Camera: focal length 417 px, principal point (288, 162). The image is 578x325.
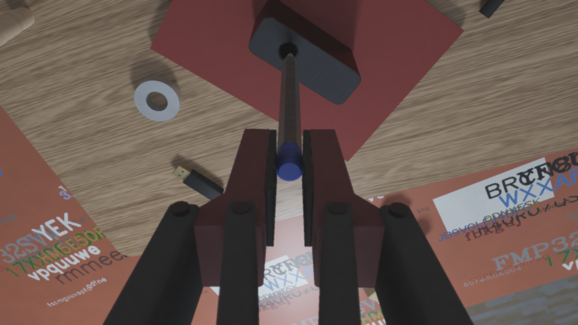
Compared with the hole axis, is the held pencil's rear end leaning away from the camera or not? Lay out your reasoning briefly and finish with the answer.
If it were straight, the held pencil would be seen about 20° from end-on
It's seen about 17° from end-on
Its rear end leans 20 - 17 = 3° towards the camera, so its leading end points away from the camera
Answer: no

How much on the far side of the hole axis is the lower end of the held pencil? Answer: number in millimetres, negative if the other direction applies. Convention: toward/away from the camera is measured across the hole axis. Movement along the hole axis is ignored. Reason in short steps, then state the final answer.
Leading end at (290, 53), hole at (288, 52)
Gap along the axis ≈ 0.2 mm
Pushed straight in, it lands at (290, 52)
Its miss has a component of 0.8 px away from the camera
Scale that way ≈ 1.59 px/mm
Offset = 0.8 / 1.59 = 0.5 mm
Answer: 0.5
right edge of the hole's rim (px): (296, 52)
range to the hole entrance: 26.4 cm
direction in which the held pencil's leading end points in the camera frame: [0.00, -0.53, 0.85]
